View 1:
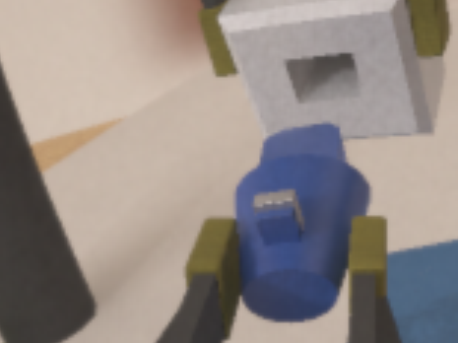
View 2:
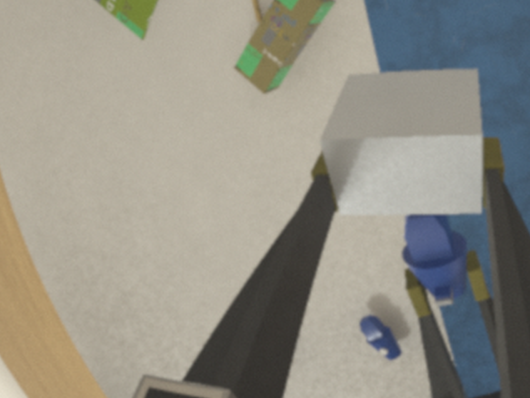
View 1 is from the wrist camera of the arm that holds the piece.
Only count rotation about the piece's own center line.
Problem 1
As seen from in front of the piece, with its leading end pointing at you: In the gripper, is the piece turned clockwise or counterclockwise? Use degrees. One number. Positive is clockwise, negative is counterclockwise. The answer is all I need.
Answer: +9
